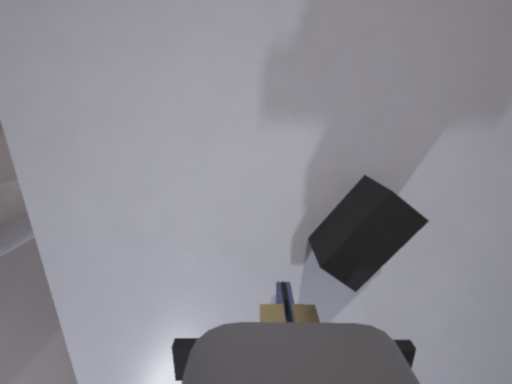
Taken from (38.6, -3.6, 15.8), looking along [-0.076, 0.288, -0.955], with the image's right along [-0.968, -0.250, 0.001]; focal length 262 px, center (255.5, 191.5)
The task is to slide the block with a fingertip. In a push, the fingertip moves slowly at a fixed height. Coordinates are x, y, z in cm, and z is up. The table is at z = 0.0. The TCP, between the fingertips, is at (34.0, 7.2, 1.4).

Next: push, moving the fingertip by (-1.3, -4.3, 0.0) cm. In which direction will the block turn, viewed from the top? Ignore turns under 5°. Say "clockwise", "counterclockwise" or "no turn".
clockwise

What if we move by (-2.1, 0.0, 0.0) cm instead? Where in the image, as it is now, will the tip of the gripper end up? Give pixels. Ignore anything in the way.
(312, 301)

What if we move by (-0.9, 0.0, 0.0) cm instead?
(295, 297)

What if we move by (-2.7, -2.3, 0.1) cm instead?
(332, 274)

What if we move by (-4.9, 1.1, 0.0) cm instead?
(347, 323)
